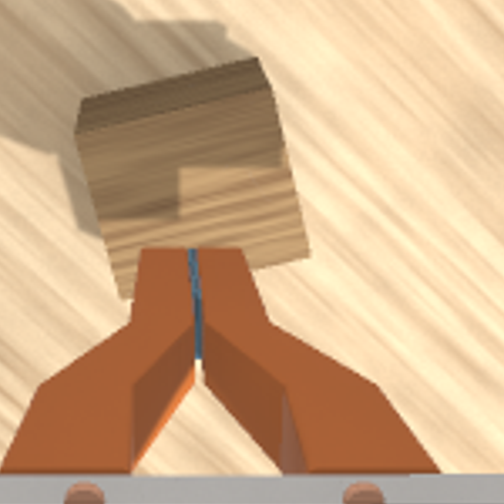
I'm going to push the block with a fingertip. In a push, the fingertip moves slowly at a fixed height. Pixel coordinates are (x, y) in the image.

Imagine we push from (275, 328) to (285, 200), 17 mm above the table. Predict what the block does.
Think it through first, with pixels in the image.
In the image, it goes mostly up.
The center of mass is at (191, 174). Projected to the push's height, it's at (192, 184).
The push's line passes right of the center of mass.
Pushing up, right of the center of mass, turns it counterclockwise.
Answer: It slides, and turns counterclockwise by about 25° (seen from above).
